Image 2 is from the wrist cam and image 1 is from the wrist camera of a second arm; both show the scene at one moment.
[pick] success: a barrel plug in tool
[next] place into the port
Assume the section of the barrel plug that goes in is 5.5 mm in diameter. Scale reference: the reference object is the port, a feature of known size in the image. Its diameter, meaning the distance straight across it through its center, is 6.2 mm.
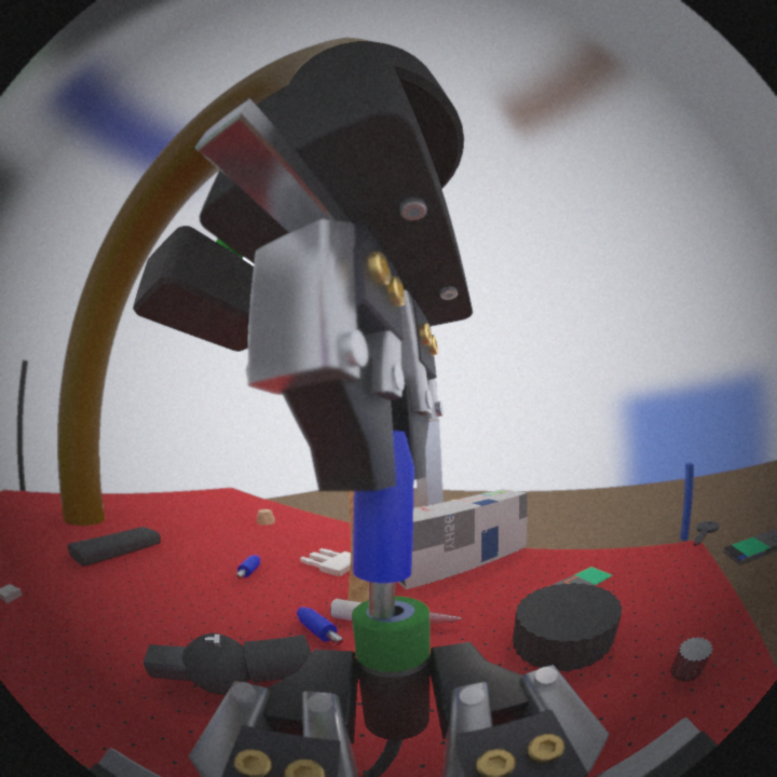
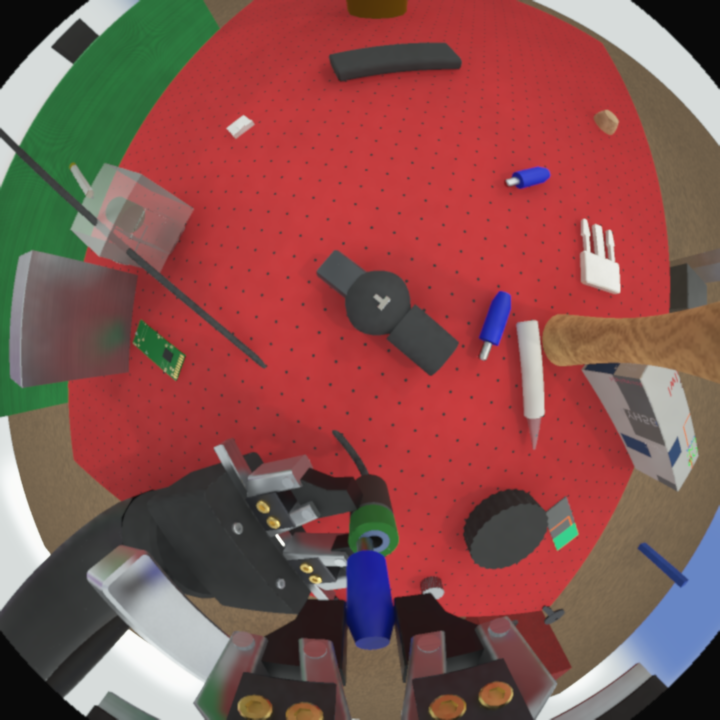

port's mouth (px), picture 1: x=390, y=610
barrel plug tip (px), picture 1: x=381, y=615
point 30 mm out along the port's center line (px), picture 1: x=384, y=484
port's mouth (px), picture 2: x=374, y=541
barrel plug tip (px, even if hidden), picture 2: x=364, y=541
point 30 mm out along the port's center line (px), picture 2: x=380, y=607
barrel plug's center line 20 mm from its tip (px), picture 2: x=367, y=584
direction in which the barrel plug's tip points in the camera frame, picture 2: [-0.03, -0.09, 1.00]
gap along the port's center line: 0 mm
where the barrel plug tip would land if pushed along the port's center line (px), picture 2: x=364, y=540
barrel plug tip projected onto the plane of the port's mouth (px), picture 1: x=381, y=616
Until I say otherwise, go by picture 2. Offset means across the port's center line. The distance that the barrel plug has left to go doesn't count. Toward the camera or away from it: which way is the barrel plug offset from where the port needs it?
Toward
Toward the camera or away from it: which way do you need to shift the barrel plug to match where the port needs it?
Away
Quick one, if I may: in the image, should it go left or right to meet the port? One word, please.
right
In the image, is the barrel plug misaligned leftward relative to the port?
Yes
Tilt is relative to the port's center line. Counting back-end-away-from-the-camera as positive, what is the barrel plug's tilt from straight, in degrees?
4 degrees
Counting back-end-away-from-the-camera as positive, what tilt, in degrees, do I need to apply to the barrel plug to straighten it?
-4 degrees
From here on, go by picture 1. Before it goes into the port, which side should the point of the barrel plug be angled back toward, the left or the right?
It should be angled back toward the right.
